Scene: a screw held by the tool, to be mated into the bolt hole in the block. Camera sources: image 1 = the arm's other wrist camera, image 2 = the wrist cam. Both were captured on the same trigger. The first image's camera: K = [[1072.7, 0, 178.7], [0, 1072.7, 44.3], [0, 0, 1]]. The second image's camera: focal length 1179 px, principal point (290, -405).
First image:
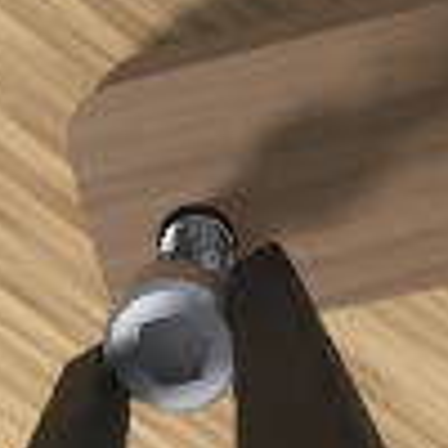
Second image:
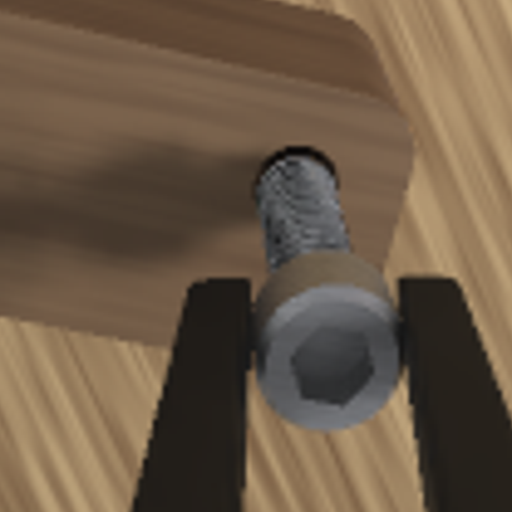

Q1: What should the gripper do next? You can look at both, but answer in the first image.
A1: It's lined up and straight, so slide it straight in.
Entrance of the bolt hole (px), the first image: (196, 242)
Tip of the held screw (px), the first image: (198, 248)
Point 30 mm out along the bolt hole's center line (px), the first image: (171, 334)
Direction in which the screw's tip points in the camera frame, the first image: [0.11, -0.16, 0.98]
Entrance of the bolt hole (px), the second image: (296, 187)
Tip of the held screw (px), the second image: (296, 192)
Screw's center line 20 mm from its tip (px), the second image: (317, 292)
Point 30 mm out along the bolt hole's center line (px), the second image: (330, 346)
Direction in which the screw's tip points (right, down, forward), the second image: [-0.11, -0.05, 0.99]
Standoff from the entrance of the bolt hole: 1.9 mm
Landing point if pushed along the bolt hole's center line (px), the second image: (294, 184)
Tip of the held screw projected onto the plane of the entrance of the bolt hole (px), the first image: (200, 243)
